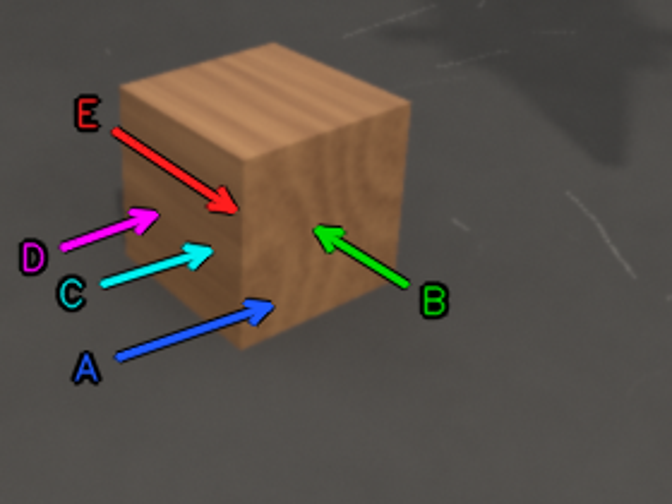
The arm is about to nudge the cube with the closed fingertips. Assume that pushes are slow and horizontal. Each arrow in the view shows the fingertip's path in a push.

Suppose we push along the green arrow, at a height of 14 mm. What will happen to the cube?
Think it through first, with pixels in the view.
The push goes from [405, 284] to [319, 230].
In the view, it goes mostly left.
The center of mass is at [258, 184]. Projected to the push's height, it's at [257, 221].
The push's line passes above the center of mass.
Pushing left, above the center of mass, turns it counterclockwise.
Answer: It slides, and turns counterclockwise by about 15° (seen from above).
